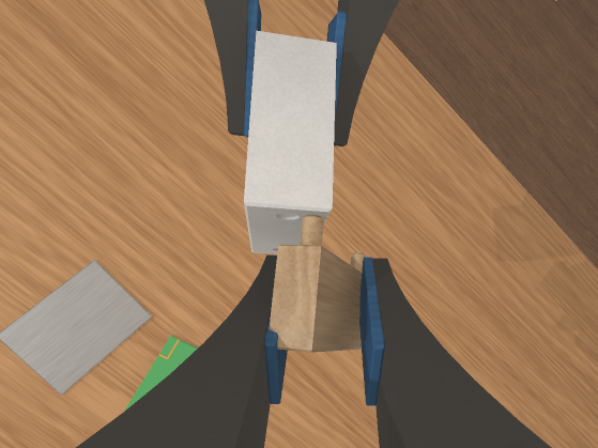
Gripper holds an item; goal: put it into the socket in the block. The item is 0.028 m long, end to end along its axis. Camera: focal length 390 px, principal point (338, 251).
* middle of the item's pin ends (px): (340, 238)
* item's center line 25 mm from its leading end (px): (332, 337)
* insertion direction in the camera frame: [0.02, -0.98, 0.20]
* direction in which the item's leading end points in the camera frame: [0.08, -0.98, 0.20]
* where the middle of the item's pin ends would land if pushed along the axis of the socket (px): (340, 235)

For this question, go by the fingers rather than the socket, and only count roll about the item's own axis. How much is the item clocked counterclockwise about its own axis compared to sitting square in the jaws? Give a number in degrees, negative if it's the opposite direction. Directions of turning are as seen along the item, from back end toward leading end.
20

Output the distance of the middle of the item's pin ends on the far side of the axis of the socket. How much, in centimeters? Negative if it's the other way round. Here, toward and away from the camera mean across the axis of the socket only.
-0.3

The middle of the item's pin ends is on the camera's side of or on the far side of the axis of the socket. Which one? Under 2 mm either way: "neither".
camera's side

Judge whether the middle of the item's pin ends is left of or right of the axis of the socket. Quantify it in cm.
right, 1.5 cm

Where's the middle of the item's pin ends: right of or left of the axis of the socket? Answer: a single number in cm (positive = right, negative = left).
1.5

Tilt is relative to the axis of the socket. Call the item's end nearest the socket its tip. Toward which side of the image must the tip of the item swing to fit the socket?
Left

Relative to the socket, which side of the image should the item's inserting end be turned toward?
Left

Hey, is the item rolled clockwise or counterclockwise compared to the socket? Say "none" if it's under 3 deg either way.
counterclockwise

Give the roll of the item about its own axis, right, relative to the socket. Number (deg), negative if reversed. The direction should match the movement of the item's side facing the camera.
-29
